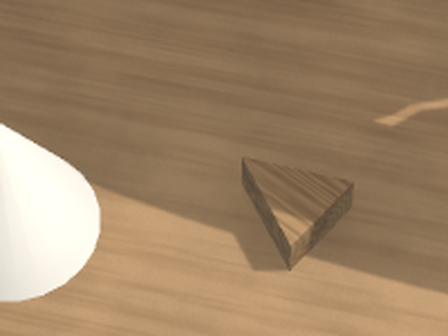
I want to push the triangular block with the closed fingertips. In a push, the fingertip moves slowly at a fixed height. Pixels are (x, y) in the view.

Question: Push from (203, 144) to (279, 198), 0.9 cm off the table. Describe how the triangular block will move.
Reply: It slides along with almost no turn.
